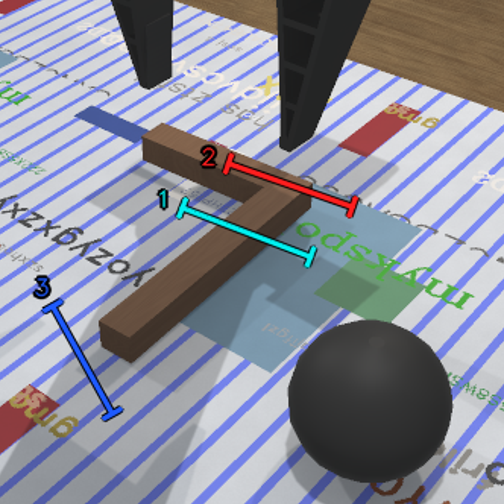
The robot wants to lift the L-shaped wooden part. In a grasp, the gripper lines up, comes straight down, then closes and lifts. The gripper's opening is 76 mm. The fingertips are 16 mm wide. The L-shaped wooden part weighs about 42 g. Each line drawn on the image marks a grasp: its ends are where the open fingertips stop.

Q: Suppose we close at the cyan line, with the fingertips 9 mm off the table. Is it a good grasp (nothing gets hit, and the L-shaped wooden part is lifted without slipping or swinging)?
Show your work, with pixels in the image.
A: Open fingertips: (182, 207) and (310, 256)
Way in: clear.
The fingers overlap it by 8 mm from their tips.
Width at the pads: 18 mm
Once gripped, the pads press on it head-on.
Weight: about 42 g
Center of mass: (212, 222), 18 mm horizontally from the middle of where it's gripped
The pads can hold that.
Answer: Yes
